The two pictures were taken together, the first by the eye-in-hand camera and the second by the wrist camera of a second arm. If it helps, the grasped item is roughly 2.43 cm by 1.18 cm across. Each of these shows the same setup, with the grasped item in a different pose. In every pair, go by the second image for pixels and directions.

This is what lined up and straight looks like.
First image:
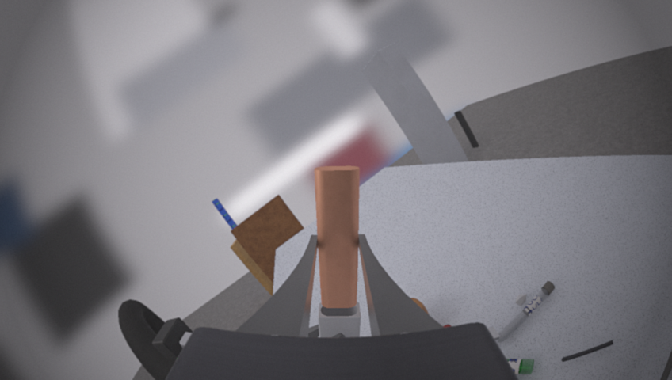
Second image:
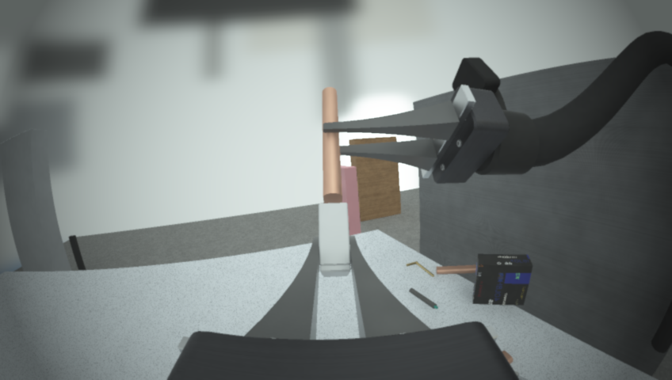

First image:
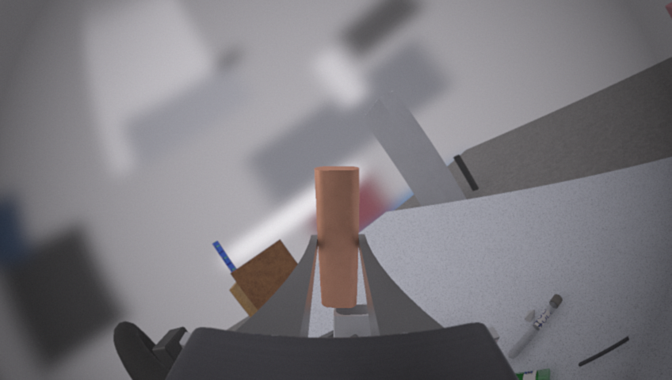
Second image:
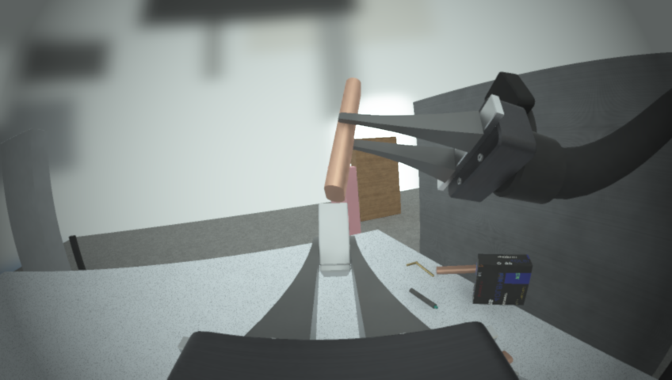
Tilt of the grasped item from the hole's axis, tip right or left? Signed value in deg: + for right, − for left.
-11
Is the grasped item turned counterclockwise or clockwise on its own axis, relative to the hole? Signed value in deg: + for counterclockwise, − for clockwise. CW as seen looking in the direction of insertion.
-4
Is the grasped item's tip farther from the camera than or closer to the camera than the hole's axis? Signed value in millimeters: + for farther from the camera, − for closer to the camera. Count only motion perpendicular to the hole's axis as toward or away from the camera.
-10.4
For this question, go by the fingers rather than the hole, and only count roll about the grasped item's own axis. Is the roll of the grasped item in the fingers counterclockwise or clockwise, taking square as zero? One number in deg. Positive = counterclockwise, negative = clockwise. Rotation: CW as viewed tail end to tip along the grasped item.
-4
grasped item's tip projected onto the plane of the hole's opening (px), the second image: (335, 205)
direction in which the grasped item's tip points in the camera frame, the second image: [-0.16, 0.90, -0.41]

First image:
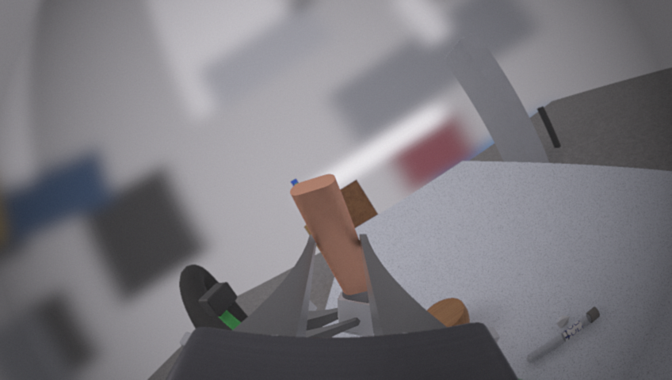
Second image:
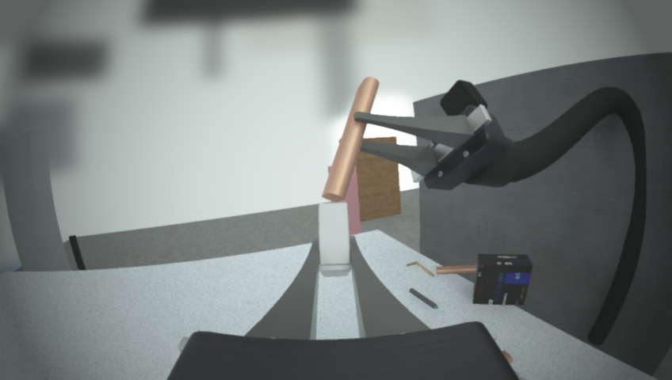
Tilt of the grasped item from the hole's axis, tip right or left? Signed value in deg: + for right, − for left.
-19
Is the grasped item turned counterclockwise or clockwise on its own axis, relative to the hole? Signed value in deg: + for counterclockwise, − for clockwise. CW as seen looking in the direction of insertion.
19
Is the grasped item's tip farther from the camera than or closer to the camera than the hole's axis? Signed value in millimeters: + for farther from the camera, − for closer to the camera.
-0.3
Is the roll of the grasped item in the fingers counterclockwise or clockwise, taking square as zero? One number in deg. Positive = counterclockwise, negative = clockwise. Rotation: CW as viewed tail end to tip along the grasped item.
3
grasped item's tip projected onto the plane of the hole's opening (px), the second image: (333, 211)
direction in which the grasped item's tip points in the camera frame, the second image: [-0.29, 0.93, -0.23]

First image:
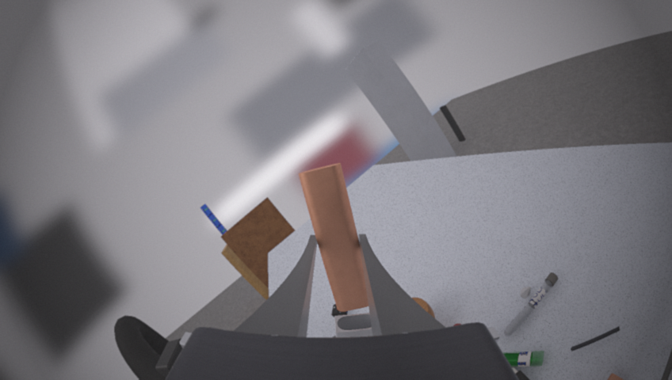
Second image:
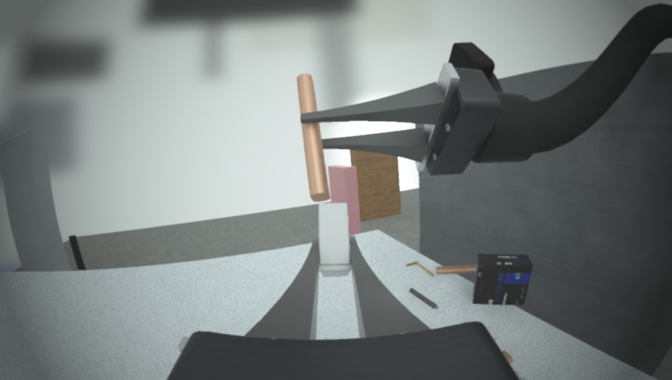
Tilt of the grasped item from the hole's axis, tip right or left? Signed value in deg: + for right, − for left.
7
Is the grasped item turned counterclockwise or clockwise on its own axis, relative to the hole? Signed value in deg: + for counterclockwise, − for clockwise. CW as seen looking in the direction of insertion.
-4
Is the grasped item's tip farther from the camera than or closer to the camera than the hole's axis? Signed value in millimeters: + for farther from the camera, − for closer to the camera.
-0.1
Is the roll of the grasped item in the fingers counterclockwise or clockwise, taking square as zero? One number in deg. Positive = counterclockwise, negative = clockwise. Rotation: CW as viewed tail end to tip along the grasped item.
-1
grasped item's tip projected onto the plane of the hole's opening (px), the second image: (320, 211)
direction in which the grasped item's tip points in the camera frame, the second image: [0.15, 0.96, -0.24]

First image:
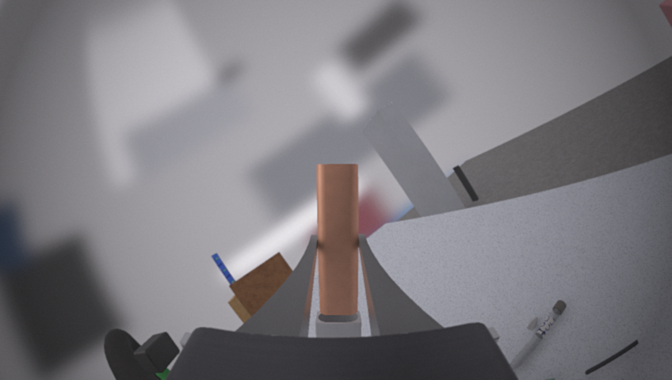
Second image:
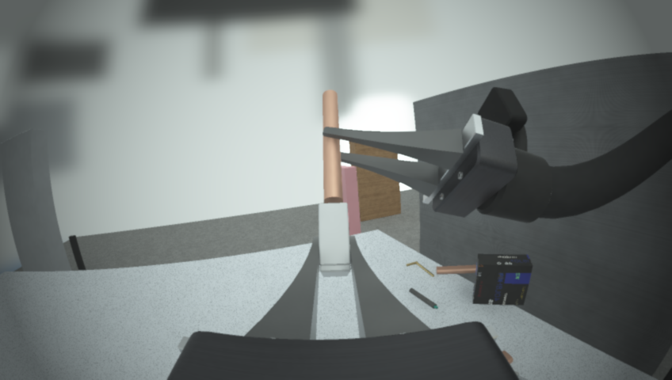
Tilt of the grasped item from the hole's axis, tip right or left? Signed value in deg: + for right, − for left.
0
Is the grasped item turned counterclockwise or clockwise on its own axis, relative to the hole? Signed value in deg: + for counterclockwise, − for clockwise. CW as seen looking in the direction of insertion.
0
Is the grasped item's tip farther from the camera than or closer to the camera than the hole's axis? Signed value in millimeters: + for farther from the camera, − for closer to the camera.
0.4
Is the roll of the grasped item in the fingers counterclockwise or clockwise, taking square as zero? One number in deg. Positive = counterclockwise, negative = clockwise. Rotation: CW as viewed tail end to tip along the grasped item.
0
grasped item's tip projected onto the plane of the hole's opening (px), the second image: (333, 211)
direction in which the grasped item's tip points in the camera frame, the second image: [0.04, 0.90, -0.43]

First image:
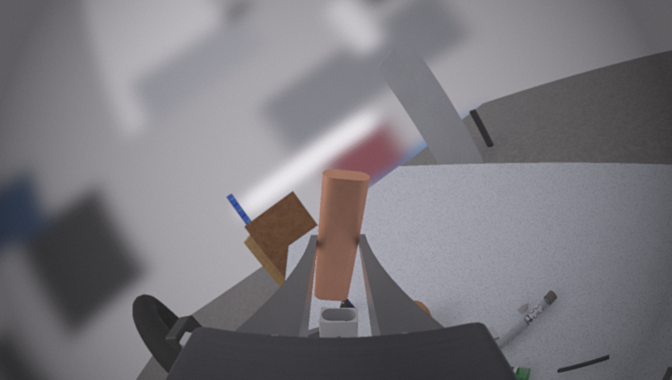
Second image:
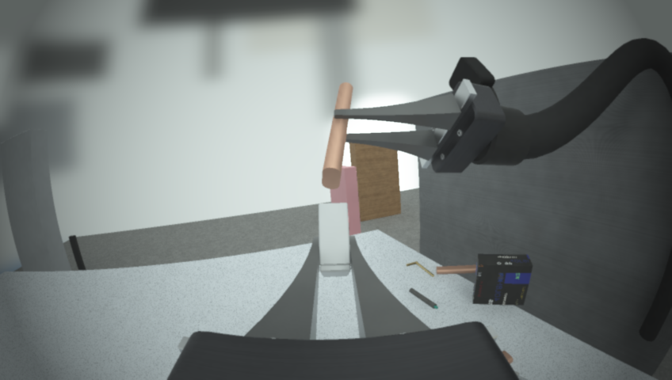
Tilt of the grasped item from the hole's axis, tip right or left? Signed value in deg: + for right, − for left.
-9
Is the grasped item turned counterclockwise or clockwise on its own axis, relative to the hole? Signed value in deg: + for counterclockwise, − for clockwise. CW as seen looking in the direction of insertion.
4
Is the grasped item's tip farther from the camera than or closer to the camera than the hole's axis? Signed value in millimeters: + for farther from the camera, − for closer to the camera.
-5.2
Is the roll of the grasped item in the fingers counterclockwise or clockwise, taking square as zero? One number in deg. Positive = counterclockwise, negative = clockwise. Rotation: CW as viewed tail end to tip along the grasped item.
-1
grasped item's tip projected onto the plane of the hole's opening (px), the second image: (332, 208)
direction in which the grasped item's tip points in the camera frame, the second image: [-0.12, 0.84, -0.53]
